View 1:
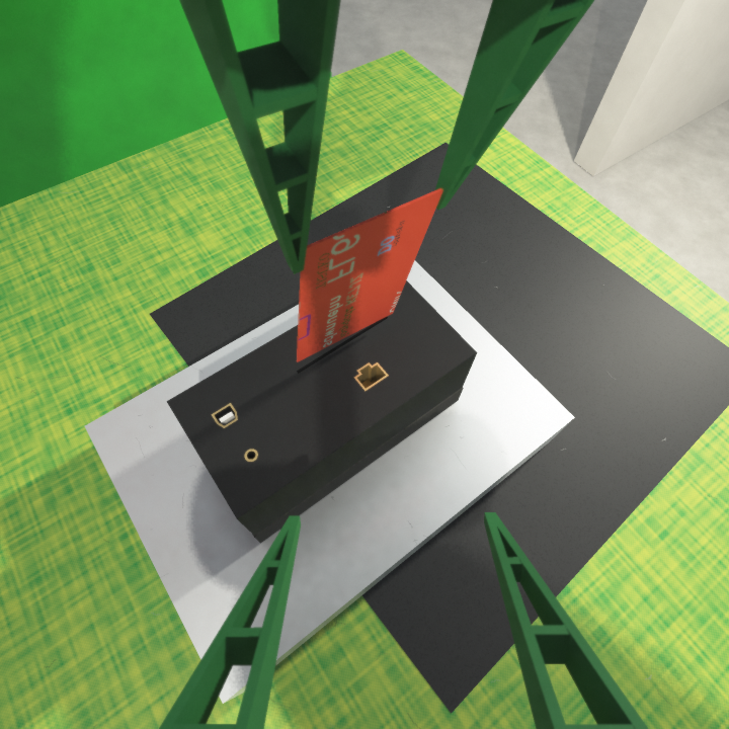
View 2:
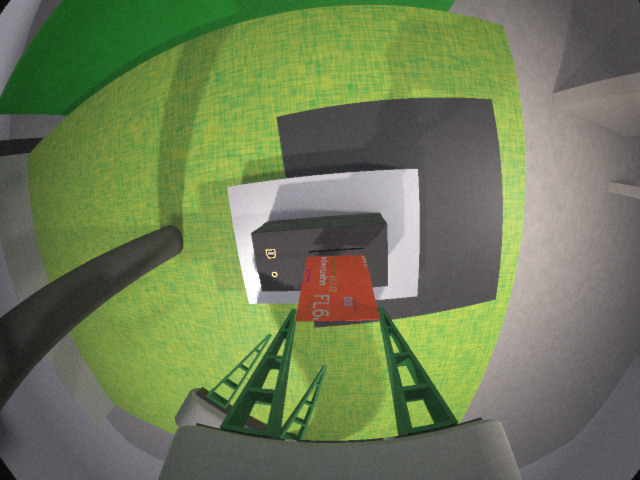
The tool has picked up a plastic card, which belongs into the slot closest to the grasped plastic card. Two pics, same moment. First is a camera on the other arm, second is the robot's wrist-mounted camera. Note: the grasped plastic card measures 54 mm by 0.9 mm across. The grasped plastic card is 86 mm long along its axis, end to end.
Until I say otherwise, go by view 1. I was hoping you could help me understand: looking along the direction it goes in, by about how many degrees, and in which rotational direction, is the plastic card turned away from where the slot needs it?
3° clockwise
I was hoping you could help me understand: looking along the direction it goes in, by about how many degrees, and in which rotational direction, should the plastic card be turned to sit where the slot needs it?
3° counterclockwise
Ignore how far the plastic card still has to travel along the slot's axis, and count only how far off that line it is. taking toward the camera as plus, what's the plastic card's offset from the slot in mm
+2.2 mm
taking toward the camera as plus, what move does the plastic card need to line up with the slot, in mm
-2.2 mm
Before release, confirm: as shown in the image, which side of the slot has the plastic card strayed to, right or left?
Right
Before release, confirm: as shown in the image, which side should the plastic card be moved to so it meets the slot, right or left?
Left
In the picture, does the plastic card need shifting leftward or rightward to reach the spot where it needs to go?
It needs shifting leftward.
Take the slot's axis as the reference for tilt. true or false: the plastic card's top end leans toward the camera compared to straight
true
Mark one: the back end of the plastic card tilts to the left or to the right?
right
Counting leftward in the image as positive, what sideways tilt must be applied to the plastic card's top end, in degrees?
7°
